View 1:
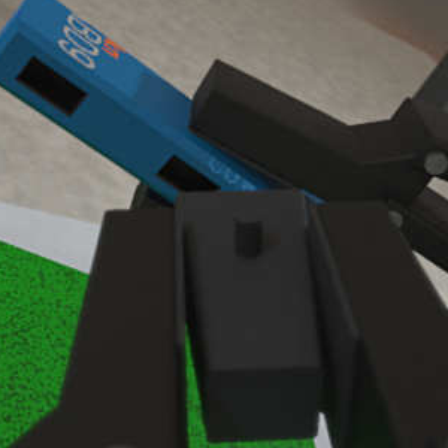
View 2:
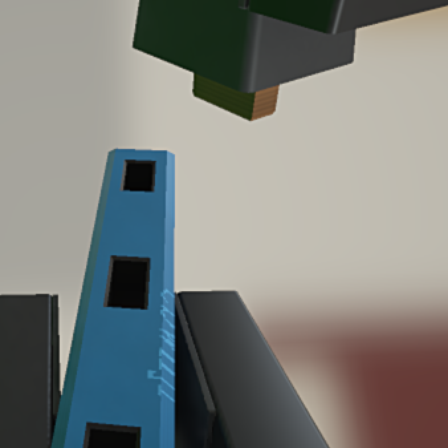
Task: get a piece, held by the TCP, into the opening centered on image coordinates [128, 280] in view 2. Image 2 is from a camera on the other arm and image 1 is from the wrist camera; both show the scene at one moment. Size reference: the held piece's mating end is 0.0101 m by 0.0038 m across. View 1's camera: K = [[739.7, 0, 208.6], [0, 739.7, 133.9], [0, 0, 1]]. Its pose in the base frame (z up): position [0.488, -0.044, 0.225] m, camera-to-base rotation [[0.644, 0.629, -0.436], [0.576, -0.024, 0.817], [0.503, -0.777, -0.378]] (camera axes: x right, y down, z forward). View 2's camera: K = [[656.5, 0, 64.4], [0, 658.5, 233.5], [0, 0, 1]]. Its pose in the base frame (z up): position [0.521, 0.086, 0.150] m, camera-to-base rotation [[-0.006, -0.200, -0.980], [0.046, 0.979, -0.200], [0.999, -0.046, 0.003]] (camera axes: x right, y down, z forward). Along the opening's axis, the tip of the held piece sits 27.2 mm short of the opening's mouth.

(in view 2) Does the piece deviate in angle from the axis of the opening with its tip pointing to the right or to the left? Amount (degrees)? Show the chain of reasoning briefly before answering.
Tip at (231, 104)
10 mm back along its center line: (242, 20)
If it were straight, that would be at (242, 20)
The difference has a component of 0.0 px to the left
At about 9.14 px/mm, that's 0.0 / 9.14 = 0.0 mm
Its rear end leans asin(0.0 / 10) = 0° that way
Final answer: 0°
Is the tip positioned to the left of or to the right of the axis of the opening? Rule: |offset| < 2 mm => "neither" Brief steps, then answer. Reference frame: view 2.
Tip at (231, 104), opening at (128, 280)
Gap along the axis ≈ 27.2 mm
Pushed straight in, it lands at (210, 284)
Its miss has a component of 82.2 px to the right
Scale that way ≈ 7.03 px/mm
Offset = 82.2 / 7.03 = 11.7 mm
Final answer: Right
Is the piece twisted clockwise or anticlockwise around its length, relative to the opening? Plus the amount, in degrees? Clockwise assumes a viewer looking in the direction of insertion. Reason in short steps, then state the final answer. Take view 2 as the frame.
Across its tip, its midline runs from (204, 93) to (261, 117)
Matched to the opening, that would run from (229, 90) to (234, 120)
So it's rolled about 40° anticlockwise
Final answer: 40° anticlockwise
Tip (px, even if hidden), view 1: (236, 215)
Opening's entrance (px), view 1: (188, 181)
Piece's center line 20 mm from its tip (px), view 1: (247, 294)
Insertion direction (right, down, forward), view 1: [-0.05, -0.45, 0.89]
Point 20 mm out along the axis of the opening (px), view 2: (132, 156)
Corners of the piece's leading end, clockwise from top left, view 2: (193, 96), (215, 90), (272, 114), (250, 121)
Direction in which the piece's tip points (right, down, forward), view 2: [0.02, 0.84, 0.54]
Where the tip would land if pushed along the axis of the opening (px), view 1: (225, 139)
